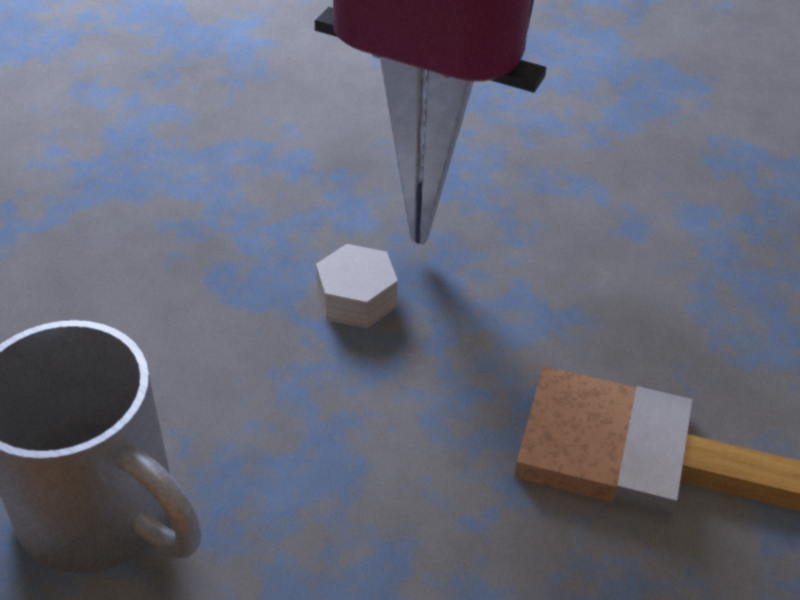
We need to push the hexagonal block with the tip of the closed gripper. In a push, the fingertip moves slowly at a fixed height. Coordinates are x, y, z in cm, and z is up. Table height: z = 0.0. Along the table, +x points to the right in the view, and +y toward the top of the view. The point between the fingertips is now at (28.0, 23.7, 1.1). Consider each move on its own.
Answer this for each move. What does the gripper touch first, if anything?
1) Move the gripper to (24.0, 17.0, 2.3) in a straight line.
The hexagonal block
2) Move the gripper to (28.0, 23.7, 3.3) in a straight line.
Nothing
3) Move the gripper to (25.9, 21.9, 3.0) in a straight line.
Nothing
